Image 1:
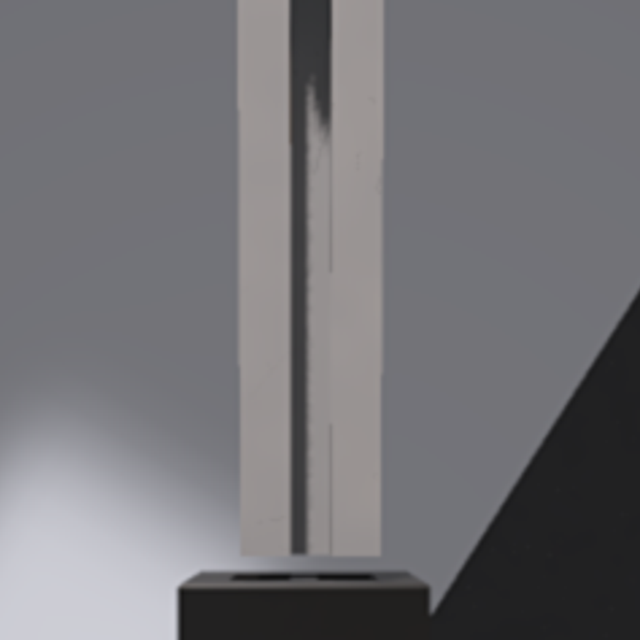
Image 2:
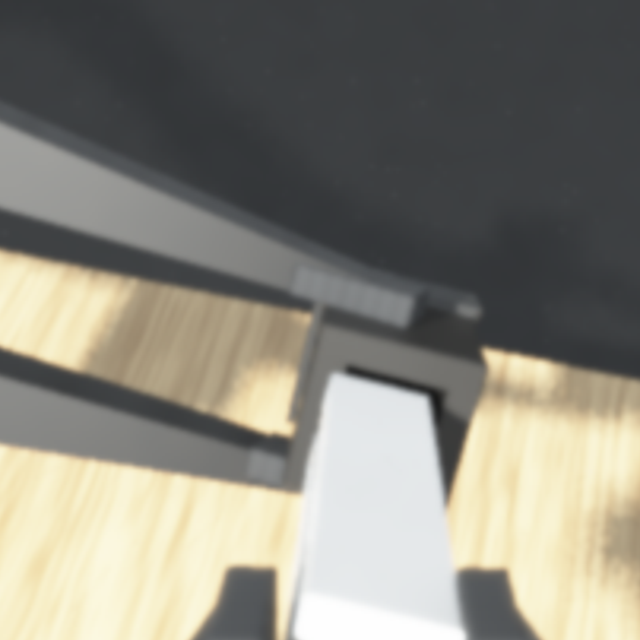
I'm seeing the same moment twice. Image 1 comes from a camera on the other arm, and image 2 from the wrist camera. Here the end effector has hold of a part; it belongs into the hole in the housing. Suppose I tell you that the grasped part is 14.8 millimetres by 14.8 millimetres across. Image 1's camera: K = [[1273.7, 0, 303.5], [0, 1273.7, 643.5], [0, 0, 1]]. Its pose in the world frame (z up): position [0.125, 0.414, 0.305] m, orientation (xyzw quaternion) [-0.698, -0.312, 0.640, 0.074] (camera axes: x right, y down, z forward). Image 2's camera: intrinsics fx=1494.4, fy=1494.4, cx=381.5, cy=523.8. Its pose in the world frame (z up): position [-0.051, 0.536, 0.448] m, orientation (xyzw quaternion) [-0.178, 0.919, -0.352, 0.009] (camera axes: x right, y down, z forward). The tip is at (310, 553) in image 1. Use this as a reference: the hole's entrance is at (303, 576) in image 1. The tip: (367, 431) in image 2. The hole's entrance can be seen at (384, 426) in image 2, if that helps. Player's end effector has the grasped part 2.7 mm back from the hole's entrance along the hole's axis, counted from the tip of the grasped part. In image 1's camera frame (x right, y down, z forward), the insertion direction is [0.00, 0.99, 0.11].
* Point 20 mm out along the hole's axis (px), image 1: (303, 398)
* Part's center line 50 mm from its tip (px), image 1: (310, 88)
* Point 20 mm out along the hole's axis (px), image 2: (385, 461)
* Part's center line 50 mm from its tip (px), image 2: (366, 533)
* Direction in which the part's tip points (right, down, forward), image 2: [-0.01, -0.31, 0.95]
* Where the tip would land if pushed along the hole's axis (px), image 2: (367, 426)
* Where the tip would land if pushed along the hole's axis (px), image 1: (310, 578)

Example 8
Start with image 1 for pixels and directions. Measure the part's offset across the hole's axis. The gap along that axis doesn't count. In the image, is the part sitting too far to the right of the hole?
Yes

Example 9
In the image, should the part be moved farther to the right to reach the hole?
No

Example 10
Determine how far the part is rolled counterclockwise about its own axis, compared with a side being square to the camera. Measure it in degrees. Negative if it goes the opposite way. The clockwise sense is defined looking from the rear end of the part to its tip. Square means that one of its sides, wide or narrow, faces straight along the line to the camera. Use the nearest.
0

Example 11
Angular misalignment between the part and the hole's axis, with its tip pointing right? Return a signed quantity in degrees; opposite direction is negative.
0

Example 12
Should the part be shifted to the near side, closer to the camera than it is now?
No

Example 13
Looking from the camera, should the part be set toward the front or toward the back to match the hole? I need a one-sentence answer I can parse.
It should be set toward the back.

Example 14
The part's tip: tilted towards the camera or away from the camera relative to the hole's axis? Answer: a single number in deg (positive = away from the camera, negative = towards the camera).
0

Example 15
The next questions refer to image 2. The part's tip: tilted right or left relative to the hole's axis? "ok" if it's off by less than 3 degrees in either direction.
ok
